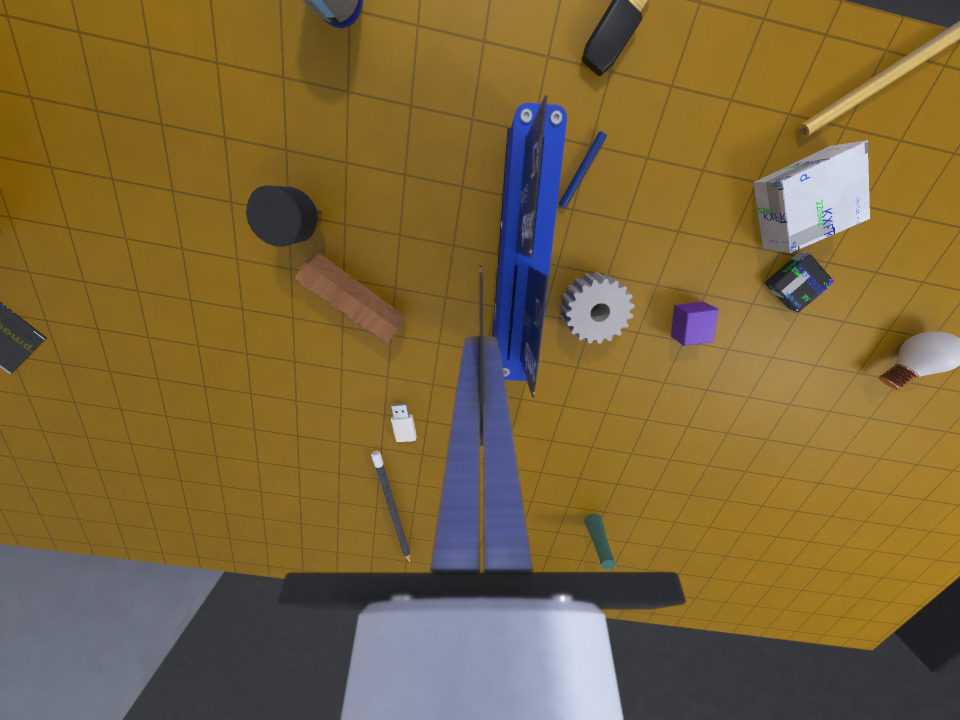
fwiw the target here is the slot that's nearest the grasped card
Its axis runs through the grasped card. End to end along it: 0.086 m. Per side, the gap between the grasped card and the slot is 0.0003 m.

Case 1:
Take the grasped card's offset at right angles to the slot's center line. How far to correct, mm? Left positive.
-17.8 mm
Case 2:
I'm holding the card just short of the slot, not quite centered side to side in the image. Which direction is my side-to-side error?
Leftward.
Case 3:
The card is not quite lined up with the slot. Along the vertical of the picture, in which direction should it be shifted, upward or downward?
Downward
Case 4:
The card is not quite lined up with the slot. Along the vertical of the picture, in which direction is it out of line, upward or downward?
Upward
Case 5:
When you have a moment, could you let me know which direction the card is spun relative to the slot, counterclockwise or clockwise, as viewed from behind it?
Counterclockwise
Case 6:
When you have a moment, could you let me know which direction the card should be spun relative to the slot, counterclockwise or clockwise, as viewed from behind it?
Clockwise
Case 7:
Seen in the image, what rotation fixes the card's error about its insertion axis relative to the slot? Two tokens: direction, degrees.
clockwise 3
